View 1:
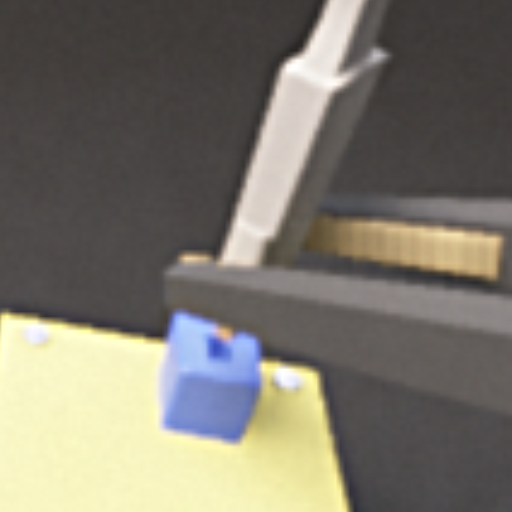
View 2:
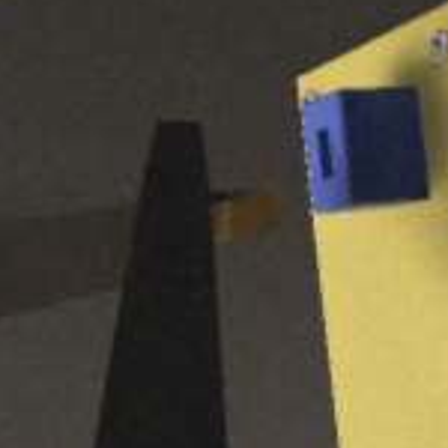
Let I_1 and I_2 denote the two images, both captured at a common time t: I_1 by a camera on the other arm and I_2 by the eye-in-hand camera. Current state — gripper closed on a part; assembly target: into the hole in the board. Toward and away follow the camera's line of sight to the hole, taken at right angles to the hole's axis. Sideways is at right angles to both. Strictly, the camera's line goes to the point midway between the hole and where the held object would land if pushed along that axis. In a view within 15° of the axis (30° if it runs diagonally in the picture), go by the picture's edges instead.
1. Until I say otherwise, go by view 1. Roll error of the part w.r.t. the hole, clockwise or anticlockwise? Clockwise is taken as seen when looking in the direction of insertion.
Clockwise
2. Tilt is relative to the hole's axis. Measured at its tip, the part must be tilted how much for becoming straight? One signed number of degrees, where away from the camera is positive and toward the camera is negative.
-5°
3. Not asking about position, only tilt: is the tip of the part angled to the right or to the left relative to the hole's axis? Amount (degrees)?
1 degree left
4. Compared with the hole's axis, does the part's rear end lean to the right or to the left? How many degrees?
1 degree right
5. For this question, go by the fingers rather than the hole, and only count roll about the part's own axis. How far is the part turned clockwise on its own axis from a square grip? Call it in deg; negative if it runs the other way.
-3
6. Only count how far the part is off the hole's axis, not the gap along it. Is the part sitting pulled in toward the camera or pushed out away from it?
Pulled in toward the camera, 6.6 mm.
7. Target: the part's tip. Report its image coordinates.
(232, 329)
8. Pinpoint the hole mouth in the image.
(218, 347)
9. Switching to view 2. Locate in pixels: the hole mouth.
(324, 153)
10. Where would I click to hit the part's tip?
(275, 207)
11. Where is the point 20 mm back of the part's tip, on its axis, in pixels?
(130, 233)
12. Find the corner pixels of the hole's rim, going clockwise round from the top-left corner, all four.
(316, 131), (326, 127), (332, 176), (322, 179)
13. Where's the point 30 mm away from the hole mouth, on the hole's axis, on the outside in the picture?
(106, 166)
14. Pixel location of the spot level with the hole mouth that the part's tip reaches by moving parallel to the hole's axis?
(327, 203)
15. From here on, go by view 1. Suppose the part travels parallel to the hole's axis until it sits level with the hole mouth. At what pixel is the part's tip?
(217, 372)
